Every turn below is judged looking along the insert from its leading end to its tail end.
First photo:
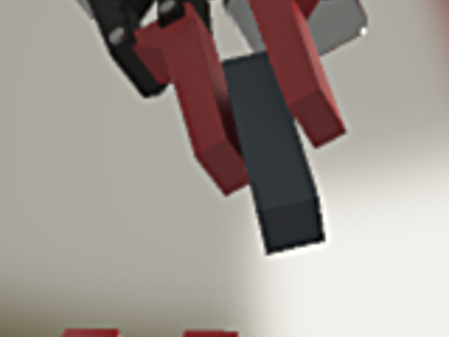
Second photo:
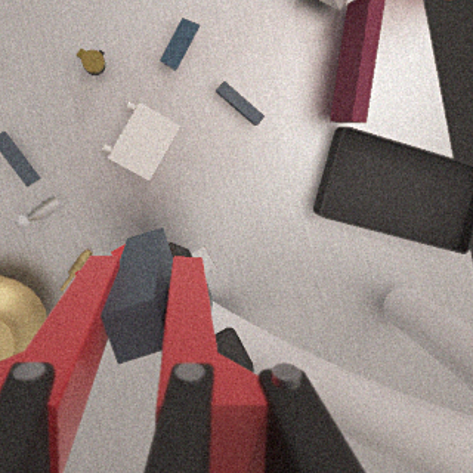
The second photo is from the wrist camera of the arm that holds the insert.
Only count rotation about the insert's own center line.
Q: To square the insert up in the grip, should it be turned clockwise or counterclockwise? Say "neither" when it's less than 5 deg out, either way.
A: counterclockwise
